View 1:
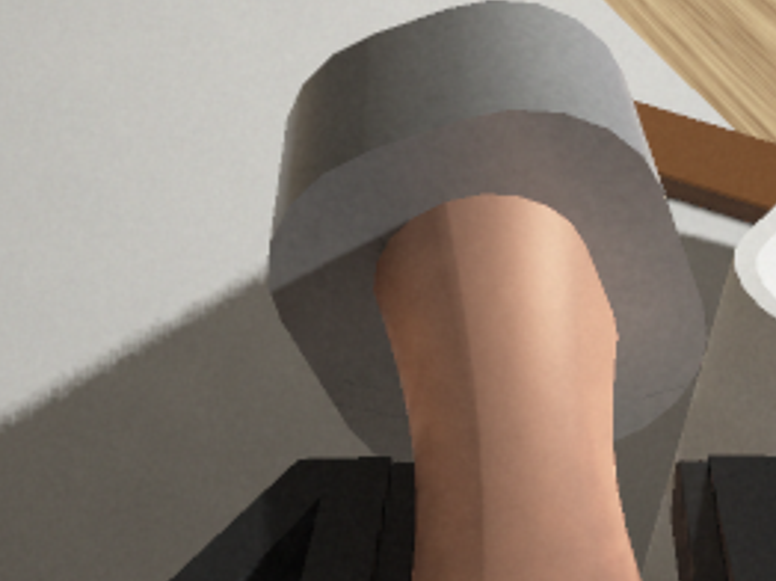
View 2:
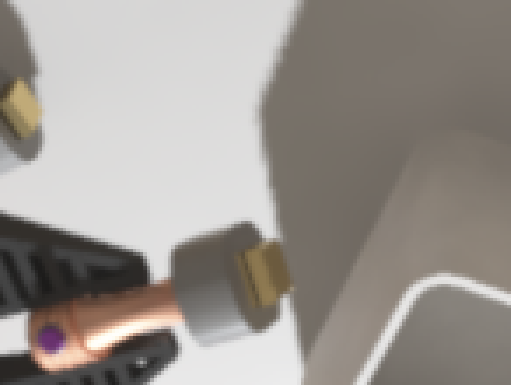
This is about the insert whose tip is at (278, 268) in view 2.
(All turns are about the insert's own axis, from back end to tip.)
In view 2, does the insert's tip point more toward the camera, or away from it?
Toward
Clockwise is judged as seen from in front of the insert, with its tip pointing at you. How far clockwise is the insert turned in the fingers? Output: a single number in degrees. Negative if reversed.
19
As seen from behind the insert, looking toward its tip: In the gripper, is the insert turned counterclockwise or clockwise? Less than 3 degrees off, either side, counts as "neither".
Counterclockwise
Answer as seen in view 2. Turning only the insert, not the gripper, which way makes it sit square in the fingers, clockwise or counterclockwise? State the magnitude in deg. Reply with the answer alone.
Counterclockwise, 19 degrees
